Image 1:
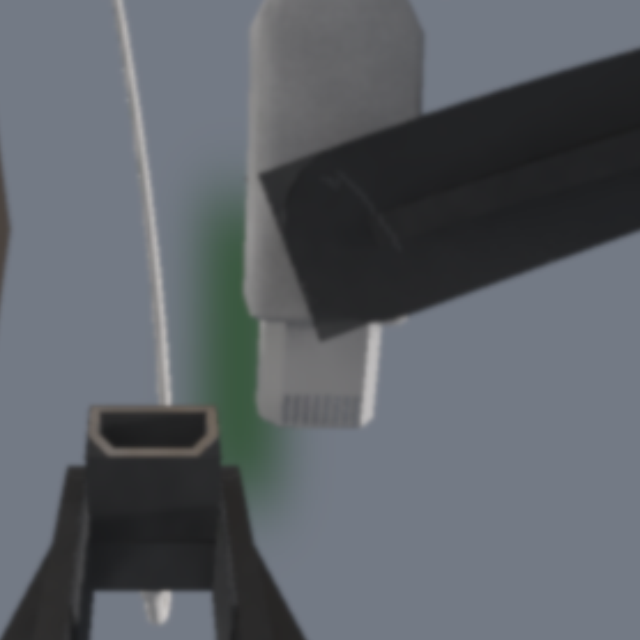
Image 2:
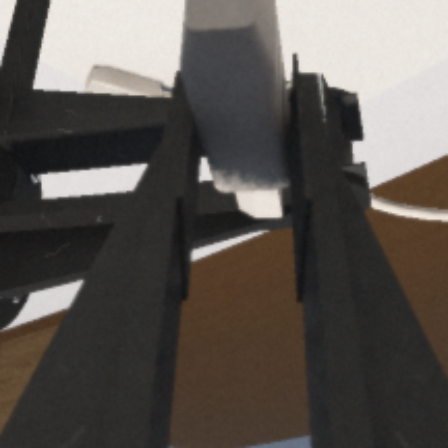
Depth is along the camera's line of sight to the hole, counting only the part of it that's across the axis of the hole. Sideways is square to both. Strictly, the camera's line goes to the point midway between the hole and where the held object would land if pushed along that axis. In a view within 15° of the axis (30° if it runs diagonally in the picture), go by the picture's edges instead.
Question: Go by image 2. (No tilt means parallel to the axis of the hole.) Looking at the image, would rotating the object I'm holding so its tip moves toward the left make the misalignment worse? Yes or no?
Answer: Yes
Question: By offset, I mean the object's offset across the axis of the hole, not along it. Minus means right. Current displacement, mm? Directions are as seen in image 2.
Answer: 13 mm
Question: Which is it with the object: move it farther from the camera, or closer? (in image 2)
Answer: Move it farther from the camera, 15 mm.
